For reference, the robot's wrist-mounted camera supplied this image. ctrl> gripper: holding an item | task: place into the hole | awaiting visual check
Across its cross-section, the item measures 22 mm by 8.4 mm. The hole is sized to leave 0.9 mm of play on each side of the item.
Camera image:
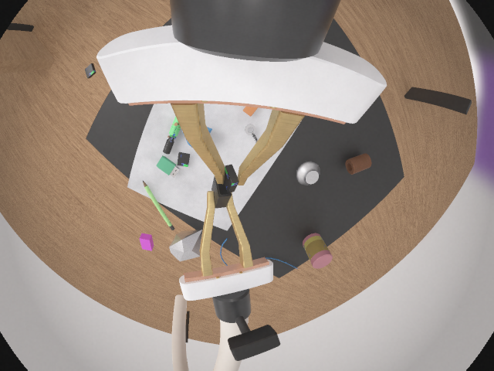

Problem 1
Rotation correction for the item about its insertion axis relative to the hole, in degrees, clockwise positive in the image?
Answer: +10
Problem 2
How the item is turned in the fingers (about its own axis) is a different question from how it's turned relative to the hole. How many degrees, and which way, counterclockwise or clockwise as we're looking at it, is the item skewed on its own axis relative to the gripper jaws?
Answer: 25 degrees counterclockwise
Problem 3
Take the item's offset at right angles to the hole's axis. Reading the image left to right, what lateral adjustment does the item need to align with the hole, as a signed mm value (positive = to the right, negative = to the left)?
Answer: -5 mm
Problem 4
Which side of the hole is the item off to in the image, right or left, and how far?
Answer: Right, 5 mm
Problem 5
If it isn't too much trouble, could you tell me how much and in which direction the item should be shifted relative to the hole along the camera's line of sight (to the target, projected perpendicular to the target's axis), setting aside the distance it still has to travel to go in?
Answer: 3 mm toward the camera
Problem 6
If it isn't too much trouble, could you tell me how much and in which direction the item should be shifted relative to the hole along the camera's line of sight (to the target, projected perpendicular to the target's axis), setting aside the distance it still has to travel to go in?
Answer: 3 mm toward the camera
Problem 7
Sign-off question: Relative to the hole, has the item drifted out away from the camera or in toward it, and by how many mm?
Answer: Out away from the camera, 3 mm
